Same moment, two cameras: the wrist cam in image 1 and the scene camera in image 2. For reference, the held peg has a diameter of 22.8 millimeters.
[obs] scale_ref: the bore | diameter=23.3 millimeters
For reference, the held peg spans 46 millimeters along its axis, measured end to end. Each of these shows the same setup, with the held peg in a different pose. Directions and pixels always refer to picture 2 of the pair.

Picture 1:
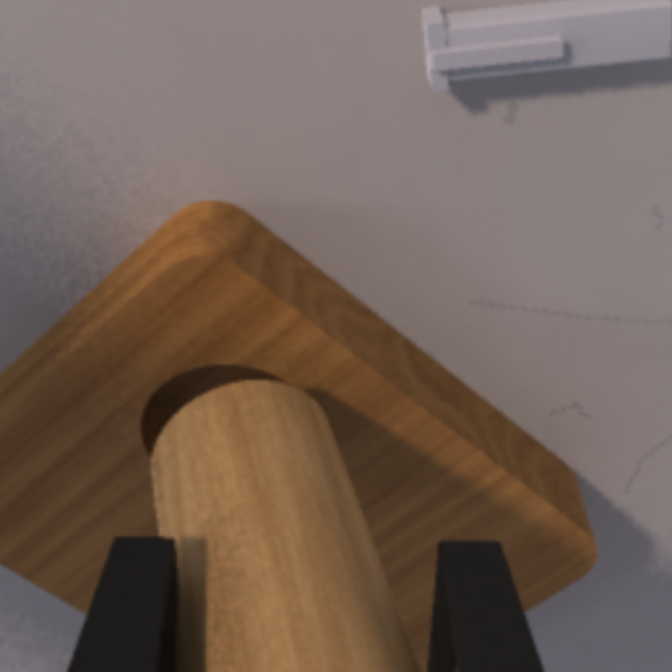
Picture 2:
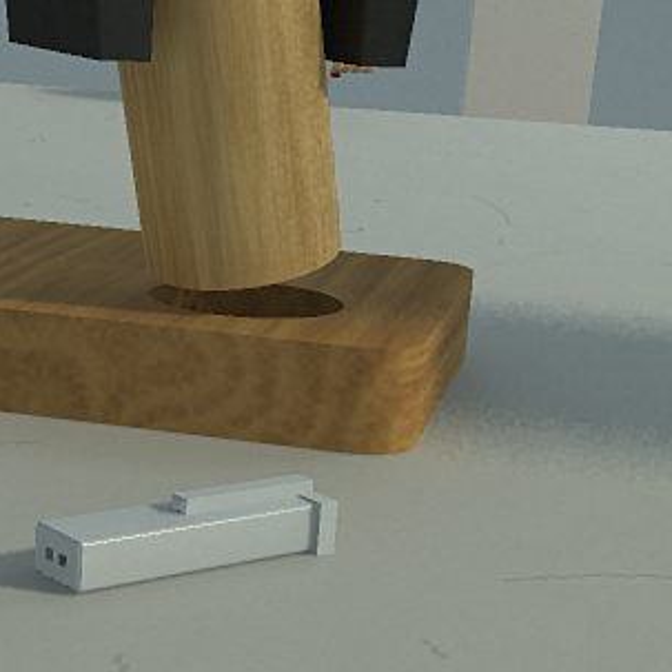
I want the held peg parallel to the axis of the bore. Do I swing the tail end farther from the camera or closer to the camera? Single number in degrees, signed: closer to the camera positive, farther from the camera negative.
-11
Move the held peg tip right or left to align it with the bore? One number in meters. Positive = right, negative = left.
0.0007
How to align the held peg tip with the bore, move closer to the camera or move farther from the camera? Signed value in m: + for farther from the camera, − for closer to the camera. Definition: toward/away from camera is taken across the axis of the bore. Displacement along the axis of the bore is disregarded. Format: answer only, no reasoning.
0.0032
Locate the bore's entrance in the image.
(246, 298)

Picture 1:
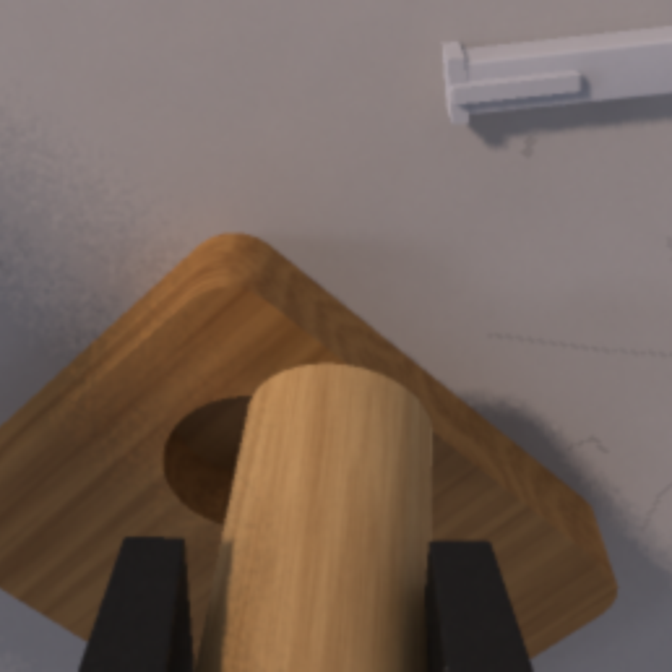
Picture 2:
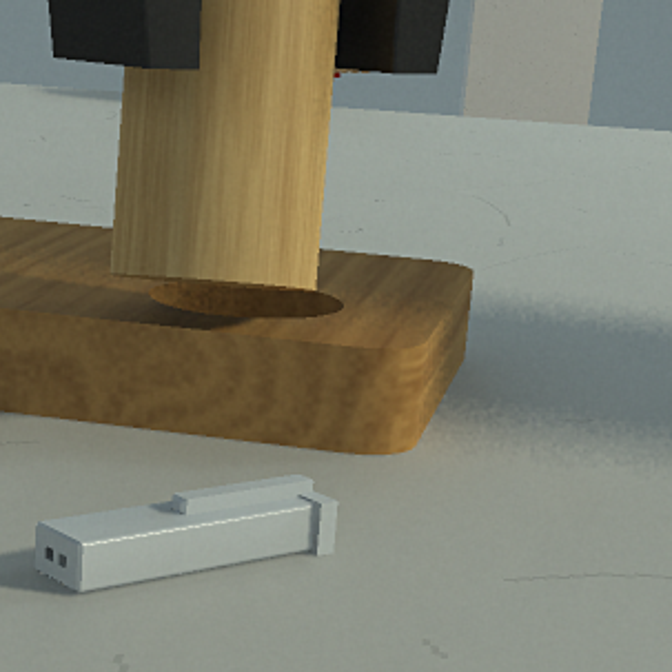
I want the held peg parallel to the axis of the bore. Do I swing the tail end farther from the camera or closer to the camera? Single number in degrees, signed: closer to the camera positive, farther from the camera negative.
12
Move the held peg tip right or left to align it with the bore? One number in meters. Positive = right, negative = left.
0.0040
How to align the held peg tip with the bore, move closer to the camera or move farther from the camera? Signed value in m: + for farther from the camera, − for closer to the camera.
0.0153
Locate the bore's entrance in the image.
(246, 298)

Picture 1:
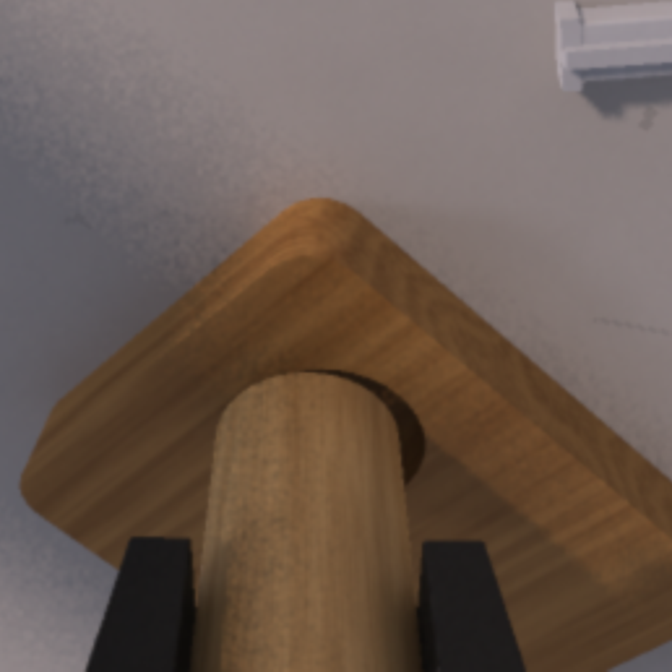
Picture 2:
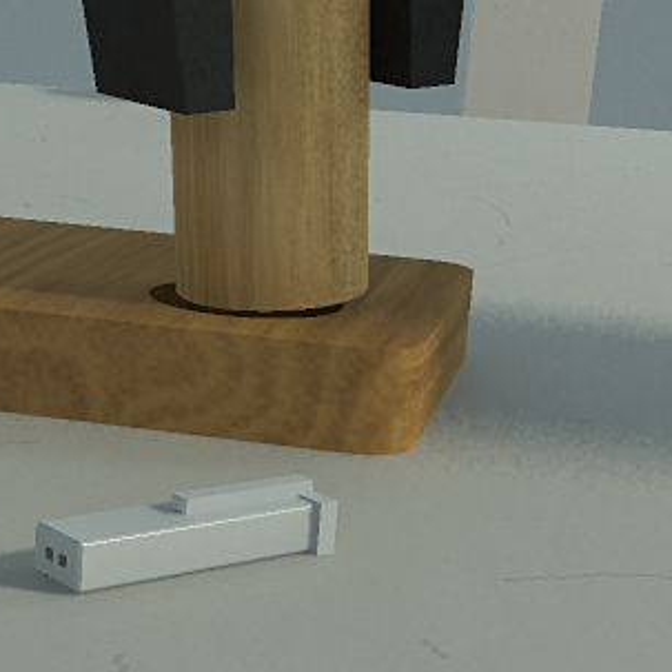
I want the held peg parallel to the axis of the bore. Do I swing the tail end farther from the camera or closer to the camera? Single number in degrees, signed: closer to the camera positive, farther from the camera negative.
-3
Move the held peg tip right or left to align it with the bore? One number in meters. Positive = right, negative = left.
-0.0030
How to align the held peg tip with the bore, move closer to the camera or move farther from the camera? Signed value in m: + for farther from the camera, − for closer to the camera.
-0.0010
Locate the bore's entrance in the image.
(246, 298)

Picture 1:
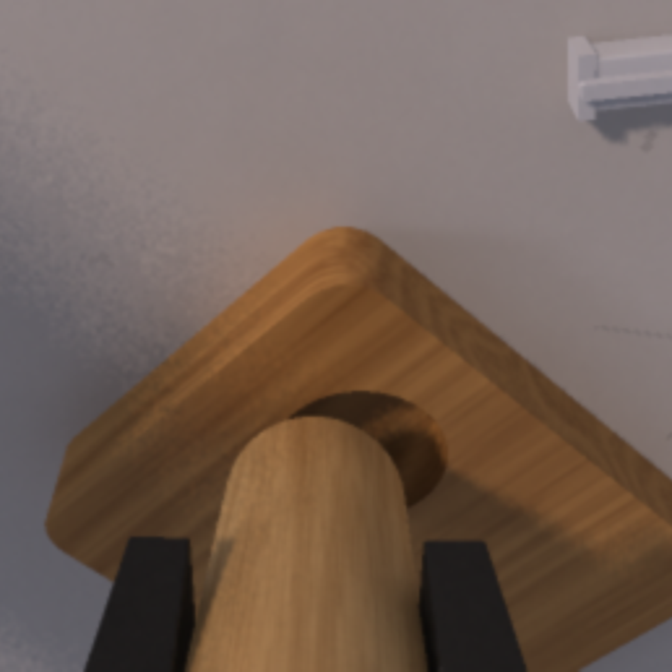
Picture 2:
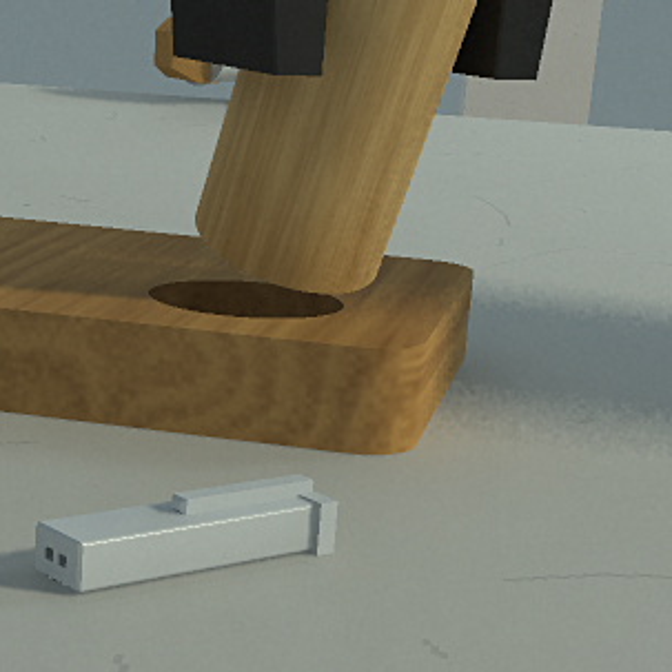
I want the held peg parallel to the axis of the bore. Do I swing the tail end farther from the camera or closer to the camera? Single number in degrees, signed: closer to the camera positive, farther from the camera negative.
-17
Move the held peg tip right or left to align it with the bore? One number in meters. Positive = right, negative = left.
-0.0043
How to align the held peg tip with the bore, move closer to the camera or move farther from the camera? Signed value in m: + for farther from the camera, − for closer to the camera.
-0.0043
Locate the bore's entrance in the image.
(246, 298)

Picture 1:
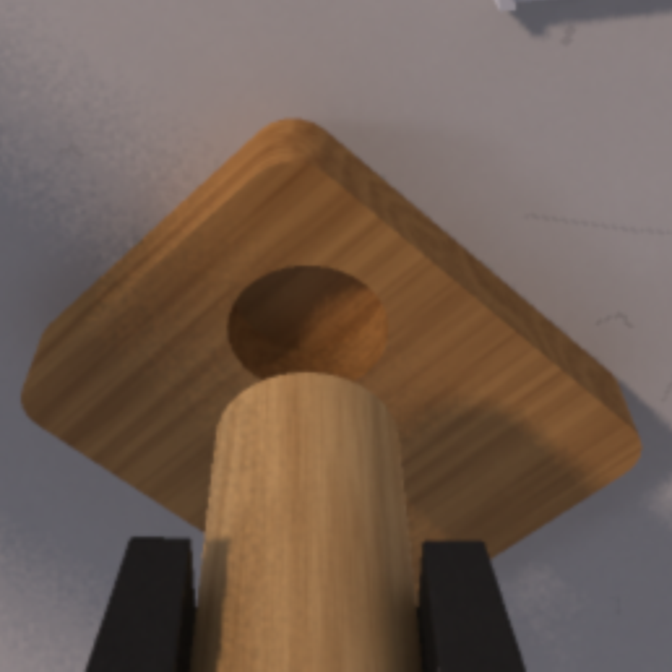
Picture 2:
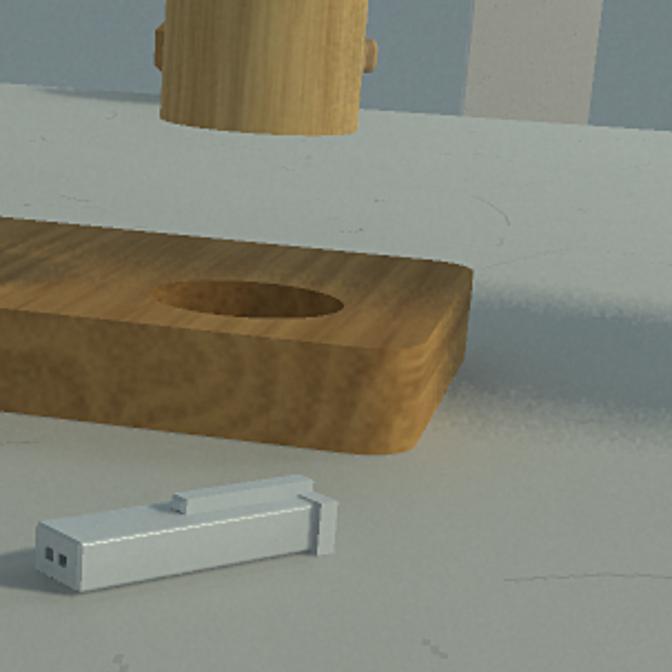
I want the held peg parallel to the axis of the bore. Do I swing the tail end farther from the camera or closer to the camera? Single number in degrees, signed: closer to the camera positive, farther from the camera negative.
0
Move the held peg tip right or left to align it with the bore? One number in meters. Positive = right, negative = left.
0.0000
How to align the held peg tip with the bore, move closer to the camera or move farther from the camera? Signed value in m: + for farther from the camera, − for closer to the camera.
0.0000
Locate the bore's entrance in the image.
(246, 298)
